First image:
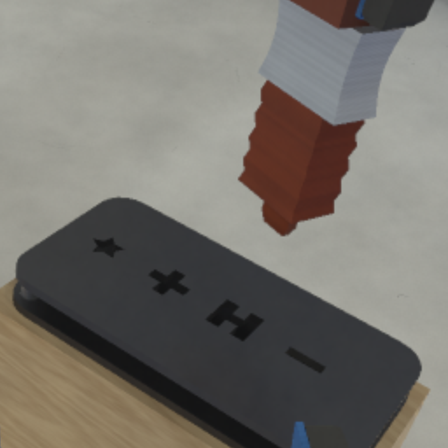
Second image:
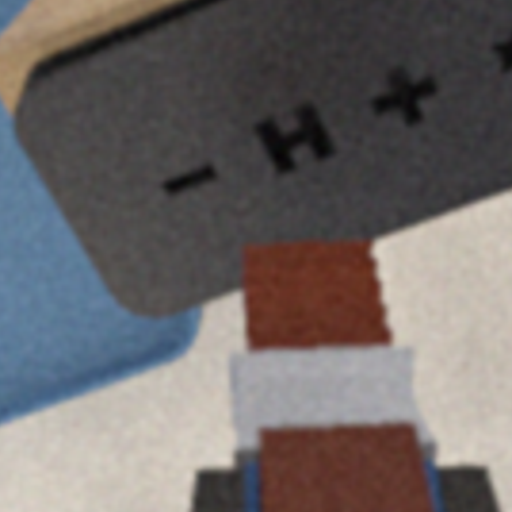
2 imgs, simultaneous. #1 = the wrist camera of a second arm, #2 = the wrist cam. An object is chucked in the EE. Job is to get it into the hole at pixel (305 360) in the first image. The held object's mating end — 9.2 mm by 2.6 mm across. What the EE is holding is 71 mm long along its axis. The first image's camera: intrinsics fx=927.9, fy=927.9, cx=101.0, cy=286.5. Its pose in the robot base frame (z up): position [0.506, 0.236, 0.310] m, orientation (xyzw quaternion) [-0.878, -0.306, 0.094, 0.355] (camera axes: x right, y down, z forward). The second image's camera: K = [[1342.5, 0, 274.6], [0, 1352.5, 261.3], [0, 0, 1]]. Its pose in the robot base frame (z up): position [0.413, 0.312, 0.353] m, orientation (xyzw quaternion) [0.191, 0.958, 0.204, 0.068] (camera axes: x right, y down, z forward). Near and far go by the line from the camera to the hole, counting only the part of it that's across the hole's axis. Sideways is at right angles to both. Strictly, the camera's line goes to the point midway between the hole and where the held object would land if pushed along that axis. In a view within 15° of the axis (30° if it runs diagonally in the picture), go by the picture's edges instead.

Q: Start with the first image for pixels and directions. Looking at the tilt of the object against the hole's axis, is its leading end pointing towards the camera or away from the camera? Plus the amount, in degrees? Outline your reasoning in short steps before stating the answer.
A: If it were straight, the object would be seen about 57° from end-on
It's seen about 59° from end-on
Its tail end leans 59 - 57 = 2° away from the camera, so its leading end points towards the camera
Final answer: Towards, 2 deg

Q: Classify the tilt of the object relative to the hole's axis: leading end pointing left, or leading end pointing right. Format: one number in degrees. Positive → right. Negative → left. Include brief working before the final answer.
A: Leading end at (275, 227)
30 mm back along its center line: (311, 108)
If it were straight, that would be at (314, 111)
The difference has a component of 4.5 px left
At about 4.9 px/mm, that's 4.5 / 4.9 = 0.9 mm
Its tail end leans asin(0.9 / 30) = 2° that way, so its leading end points right
Final answer: 2

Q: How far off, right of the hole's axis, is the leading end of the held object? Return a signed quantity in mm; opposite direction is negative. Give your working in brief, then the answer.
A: Leading end at (275, 227), hole at (305, 360)
Gap along the axis ≈ 26.1 mm
Pushed straight in, it lands at (247, 313)
Its miss has a component of 70.3 px left
Scale that way ≈ 4.26 px/mm
Offset = 70.3 / 4.26 = 16.5 mm
Final answer: -16.5

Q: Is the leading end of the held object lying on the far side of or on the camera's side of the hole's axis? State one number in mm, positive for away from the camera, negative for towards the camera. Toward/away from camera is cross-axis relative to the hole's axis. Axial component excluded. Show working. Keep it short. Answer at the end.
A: The first image: leading end at (275, 227), hole at (305, 360)
The second image: leading end at (303, 246), hole at (189, 180)
Let g be the gap along the axis, d the offset away from the first image's camera, and s the offset to the right in the first image
s ≈ -16.5 mm
In the first image it looks 25.3 mm out along the axis: 0.77 g + 0.64 d + 0.03 s = 25.3
In the second image it looks 18.0 mm across the axis (right is positive): 0.71 d - 0.71 s = 18.0
Solving: g = 26.1 mm, d = 8.9 mm
Final answer: 8.9

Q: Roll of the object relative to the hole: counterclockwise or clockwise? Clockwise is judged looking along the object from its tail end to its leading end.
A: Clockwise
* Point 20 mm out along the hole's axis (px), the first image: (331, 295)
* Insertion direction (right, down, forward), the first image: [-0.15, 0.76, 0.63]
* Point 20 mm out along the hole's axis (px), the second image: (183, 244)
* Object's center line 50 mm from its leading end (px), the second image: (333, 473)
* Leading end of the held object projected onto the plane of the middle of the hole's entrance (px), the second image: (299, 162)
